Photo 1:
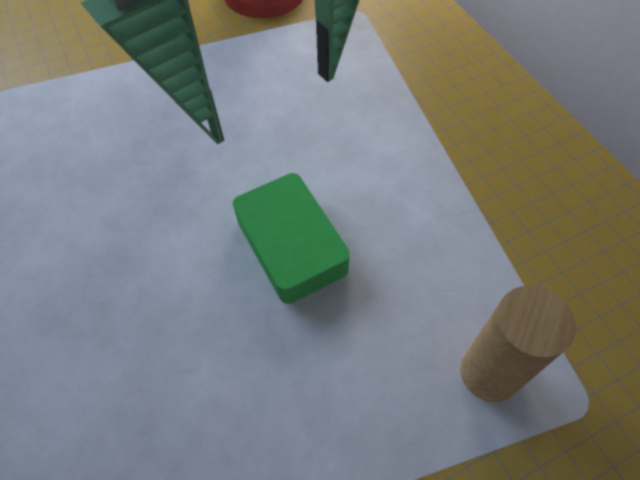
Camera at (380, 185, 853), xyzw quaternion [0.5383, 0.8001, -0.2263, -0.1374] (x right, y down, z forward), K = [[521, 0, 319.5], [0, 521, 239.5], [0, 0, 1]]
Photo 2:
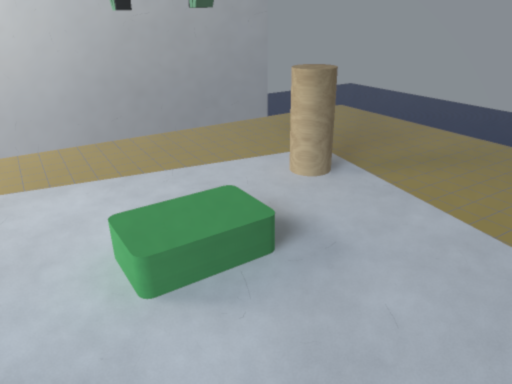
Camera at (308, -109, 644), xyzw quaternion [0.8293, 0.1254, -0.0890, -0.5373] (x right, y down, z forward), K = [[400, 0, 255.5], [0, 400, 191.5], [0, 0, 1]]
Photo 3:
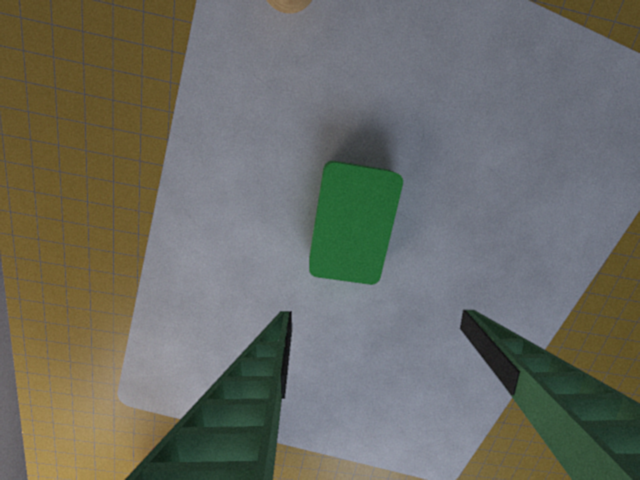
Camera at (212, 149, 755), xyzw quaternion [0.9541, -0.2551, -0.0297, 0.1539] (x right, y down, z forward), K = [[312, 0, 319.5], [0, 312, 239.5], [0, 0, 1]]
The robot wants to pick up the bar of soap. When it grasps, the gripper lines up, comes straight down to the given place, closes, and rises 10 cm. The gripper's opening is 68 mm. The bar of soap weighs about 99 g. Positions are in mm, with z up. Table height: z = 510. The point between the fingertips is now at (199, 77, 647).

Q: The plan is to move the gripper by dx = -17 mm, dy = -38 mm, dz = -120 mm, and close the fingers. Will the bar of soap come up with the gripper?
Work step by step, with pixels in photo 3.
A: Open fingertips: (307, 283) and (391, 282)
Their height above the table: 16 mm
Way in: clear.
The fingers overlap it by 9 mm from their tips.
They only catch its edge, so the first finger pushes it aside.
Answer: No

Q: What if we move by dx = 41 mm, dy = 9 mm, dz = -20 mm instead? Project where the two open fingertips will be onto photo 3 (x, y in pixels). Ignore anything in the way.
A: (365, 239) and (520, 238)

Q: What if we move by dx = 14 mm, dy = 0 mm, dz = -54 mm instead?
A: (319, 256) and (440, 255)

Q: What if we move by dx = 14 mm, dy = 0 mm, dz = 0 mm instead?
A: (323, 304) and (494, 303)

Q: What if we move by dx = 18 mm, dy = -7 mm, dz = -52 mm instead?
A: (333, 264) and (454, 263)

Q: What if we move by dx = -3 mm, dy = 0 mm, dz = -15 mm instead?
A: (289, 305) and (440, 303)

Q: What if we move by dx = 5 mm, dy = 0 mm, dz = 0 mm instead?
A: (302, 315) and (471, 314)

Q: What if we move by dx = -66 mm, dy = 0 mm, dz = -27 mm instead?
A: (185, 348) and (318, 346)
